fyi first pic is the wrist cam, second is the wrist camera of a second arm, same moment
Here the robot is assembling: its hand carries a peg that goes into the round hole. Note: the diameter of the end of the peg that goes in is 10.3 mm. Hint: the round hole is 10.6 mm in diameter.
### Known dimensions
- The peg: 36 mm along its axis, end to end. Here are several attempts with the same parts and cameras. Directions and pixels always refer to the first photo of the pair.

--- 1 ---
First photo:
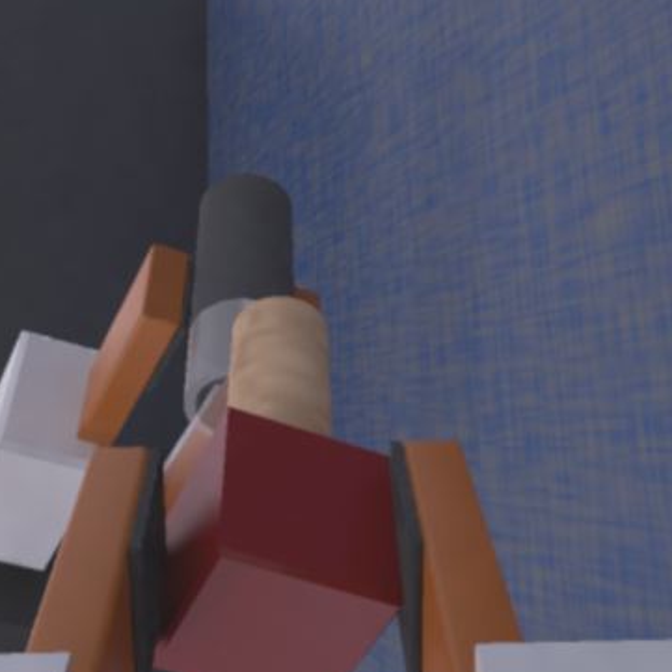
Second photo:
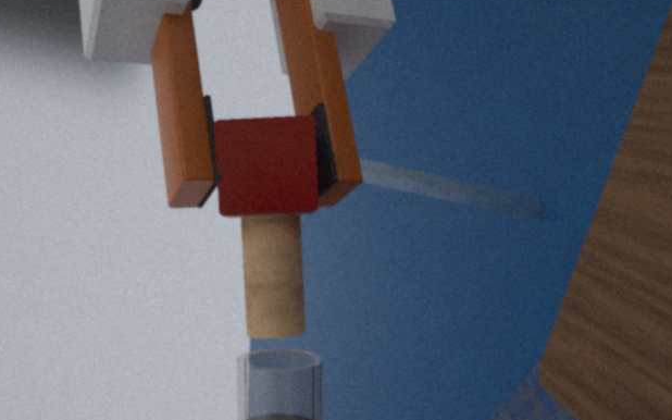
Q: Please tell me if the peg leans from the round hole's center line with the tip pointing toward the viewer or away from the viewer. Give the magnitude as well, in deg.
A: 4 degrees away
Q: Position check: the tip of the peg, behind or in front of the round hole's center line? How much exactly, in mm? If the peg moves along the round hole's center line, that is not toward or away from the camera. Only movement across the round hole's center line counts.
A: 12.9 mm in front
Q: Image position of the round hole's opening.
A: (240, 406)
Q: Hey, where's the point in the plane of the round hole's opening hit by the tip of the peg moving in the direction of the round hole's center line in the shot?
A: (280, 327)

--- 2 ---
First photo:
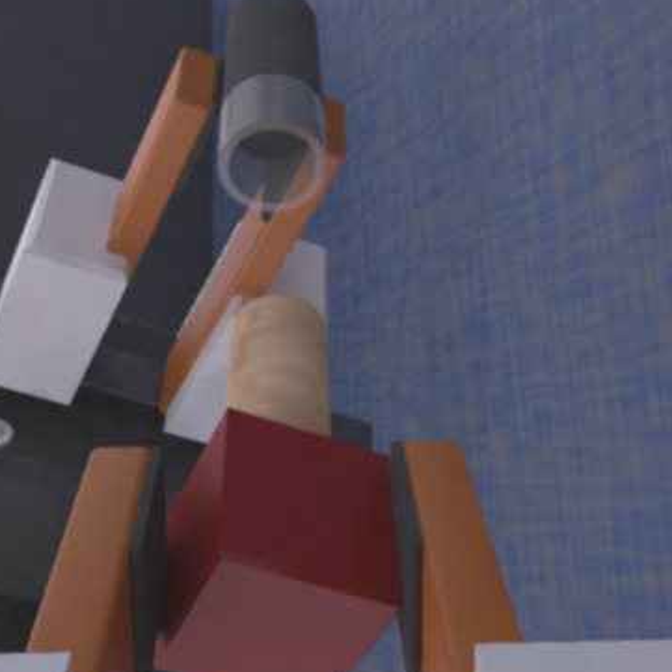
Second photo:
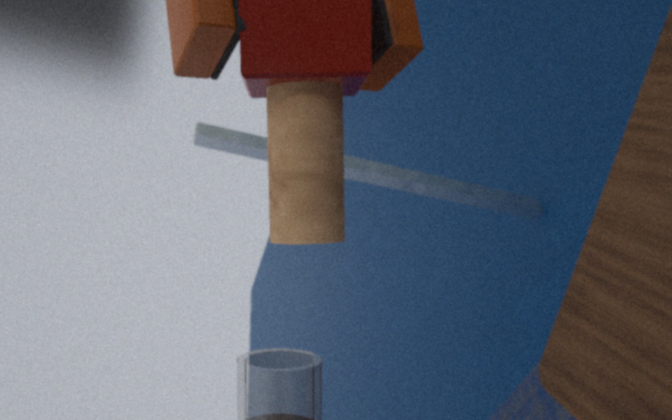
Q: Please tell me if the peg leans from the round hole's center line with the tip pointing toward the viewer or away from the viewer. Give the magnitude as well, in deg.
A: 1 degree away
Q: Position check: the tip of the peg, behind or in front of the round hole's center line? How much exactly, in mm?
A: 8.6 mm behind
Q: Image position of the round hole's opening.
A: (272, 167)
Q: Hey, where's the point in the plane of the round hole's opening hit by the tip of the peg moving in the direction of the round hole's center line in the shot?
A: (278, 225)

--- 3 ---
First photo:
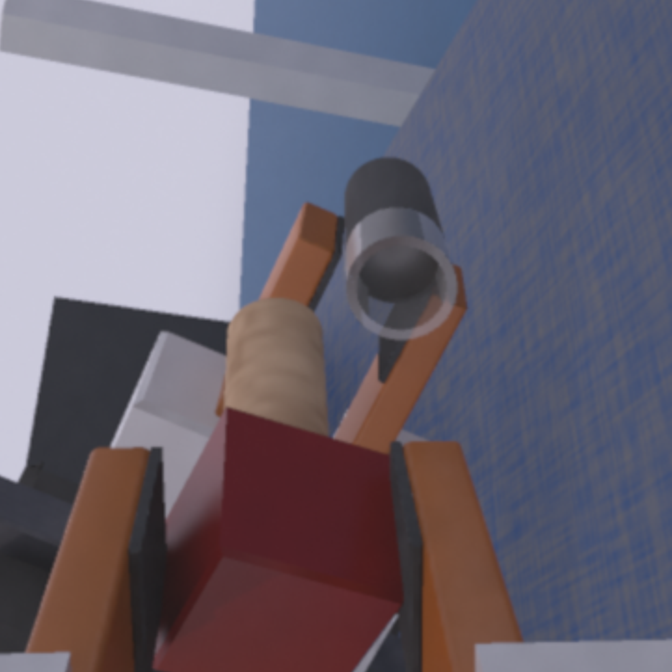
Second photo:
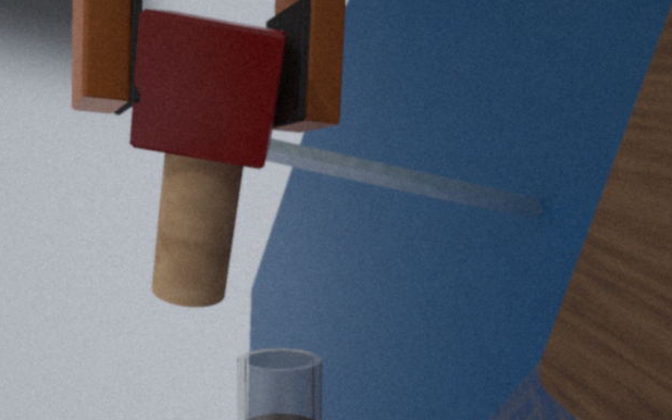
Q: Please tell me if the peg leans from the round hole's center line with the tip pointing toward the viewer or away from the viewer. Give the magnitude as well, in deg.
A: 17 degrees toward
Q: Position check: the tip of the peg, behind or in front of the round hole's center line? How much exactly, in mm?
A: 0.7 mm behind
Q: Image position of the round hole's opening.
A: (401, 288)
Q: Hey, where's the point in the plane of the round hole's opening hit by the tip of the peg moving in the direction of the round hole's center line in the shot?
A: (280, 294)
